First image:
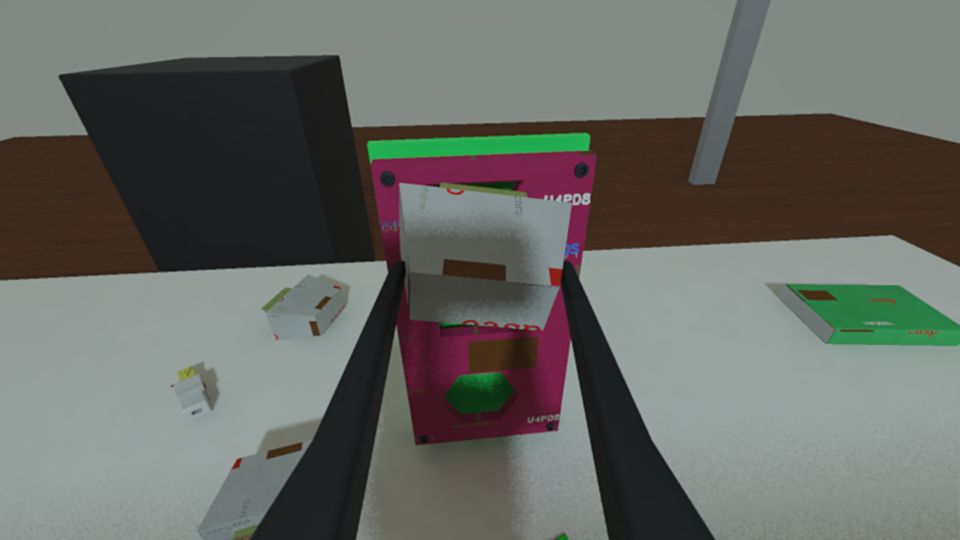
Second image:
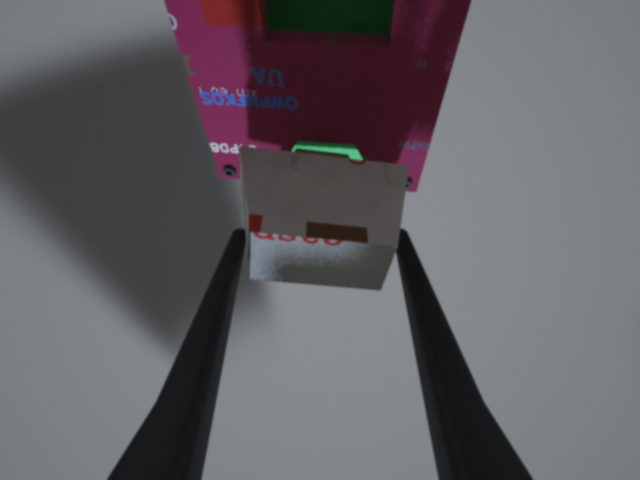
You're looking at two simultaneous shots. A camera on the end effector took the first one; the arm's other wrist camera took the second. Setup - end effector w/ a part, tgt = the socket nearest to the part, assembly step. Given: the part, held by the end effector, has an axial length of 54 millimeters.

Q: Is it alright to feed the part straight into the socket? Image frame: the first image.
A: Not yet. Swing the part's tail end 9 deg right and 10 deg toward the camera, pivoting on its tip. Turn it 8 deg counterclockwise, as seen from its tail end. Move the part 0.0020 m left and 0.0007 m away from the camera. Then slide it straight in.
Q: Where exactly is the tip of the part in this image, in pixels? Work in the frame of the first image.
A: (481, 199)
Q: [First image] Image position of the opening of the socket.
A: (476, 200)
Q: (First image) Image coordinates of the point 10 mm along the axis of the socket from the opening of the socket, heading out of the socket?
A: (479, 210)
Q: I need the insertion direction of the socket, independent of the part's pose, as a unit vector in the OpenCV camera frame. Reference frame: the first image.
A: [-0.11, -0.53, 0.84]
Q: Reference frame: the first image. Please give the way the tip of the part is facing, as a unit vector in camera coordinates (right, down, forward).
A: [0.00, -0.69, 0.72]
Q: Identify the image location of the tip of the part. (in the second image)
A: (320, 163)
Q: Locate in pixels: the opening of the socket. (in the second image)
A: (325, 157)
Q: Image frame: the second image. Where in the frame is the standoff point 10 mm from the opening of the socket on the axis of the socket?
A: (323, 176)
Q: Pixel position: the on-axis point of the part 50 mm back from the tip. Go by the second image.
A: (320, 253)
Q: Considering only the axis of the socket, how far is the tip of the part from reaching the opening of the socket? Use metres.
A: 0.0021 m
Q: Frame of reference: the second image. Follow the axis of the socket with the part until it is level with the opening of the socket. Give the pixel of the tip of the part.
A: (321, 159)
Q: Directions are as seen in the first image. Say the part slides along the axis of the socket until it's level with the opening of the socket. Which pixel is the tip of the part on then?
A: (481, 197)
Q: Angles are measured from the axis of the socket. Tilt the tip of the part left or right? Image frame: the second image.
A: Right
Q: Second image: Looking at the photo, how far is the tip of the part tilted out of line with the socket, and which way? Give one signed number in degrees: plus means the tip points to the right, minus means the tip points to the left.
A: -5°
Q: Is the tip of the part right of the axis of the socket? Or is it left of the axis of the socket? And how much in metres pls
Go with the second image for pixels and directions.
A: left, 0.0017 m
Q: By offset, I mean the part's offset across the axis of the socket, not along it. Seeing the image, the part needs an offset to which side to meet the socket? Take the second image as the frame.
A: The right
